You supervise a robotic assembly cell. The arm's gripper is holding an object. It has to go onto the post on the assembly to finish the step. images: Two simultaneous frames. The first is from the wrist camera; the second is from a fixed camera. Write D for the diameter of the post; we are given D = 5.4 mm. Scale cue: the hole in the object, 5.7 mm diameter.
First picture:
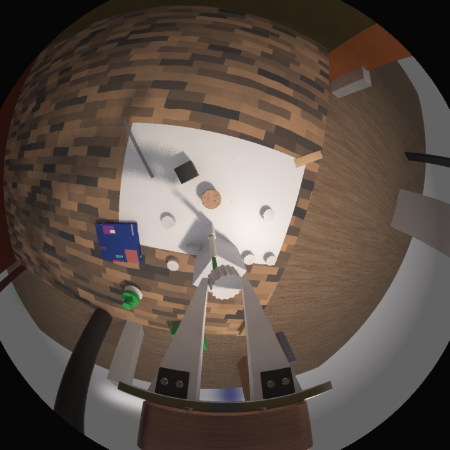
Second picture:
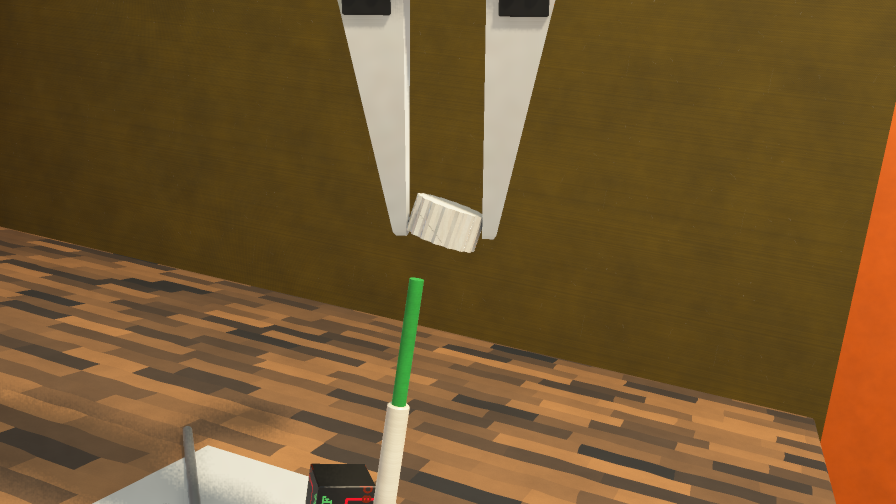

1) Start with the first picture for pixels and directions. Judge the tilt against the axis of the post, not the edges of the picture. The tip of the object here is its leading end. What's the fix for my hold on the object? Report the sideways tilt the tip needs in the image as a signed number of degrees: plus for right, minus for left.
10.7°
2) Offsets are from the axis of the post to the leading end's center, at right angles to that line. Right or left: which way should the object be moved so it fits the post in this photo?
left
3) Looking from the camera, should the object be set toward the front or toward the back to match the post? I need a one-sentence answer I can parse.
It should be set toward the back.
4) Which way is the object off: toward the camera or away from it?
Toward the camera, 15.9 mm.
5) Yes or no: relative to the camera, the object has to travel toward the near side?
No
